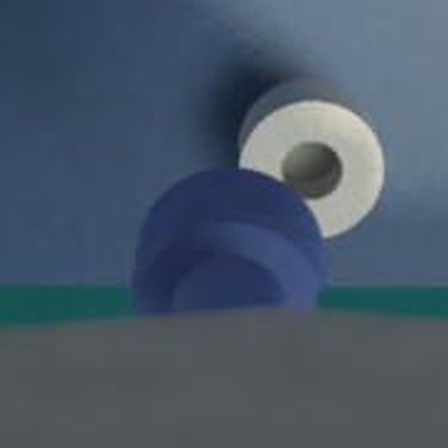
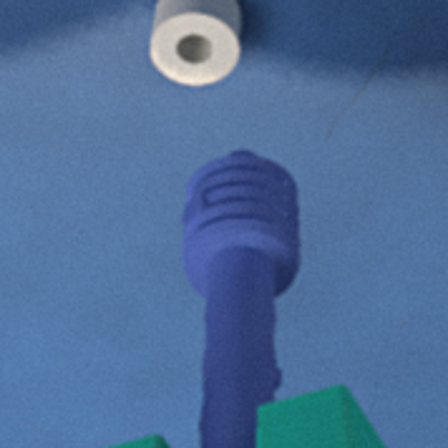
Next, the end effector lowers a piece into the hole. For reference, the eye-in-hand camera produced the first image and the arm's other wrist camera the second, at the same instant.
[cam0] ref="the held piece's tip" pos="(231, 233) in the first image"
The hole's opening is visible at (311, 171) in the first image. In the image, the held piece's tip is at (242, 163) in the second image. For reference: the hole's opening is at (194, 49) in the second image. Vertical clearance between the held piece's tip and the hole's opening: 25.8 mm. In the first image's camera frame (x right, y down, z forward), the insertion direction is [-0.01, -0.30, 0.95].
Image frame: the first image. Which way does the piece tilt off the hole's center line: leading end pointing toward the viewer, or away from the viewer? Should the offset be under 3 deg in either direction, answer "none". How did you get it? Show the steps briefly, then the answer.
If it were straight, the piece would be seen about 18° from end-on
It's seen about 17° from end-on
Its tail end leans 18 - 17 = 1° toward the viewer, so its leading end points away from the viewer
Answer: none

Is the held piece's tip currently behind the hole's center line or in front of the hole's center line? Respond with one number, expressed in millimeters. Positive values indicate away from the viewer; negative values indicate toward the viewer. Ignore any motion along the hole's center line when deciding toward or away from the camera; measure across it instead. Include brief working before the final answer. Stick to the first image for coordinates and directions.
The first image: leading end at (231, 233), hole at (311, 171)
The second image: leading end at (242, 163), hole at (194, 49)
Let g be the gap along the axis, d the offset away from the first image's camera, and s the offset to the right in the first image
s ≈ -7.3 mm
In the first image it looks 3.8 mm out along the axis: 0.28 g + 0.96 d + 0.06 s = 3.8
In the second image it looks 14.2 mm out along the axis: 0.61 g - 0.63 d + 0.49 s = 14.2
Solving: g = 25.9 mm, d = -3.1 mm
Answer: -3.1
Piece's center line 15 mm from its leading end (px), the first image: (230, 296)
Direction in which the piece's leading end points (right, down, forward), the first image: [0.01, -0.29, 0.96]
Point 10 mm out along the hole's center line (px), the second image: (190, 92)
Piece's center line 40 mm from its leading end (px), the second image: (238, 424)
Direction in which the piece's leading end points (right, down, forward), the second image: [-0.01, -0.60, 0.80]
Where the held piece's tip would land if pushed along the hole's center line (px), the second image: (248, 44)
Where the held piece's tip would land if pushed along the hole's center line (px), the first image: (227, 146)

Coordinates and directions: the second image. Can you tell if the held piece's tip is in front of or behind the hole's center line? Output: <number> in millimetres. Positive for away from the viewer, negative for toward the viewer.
-1.7
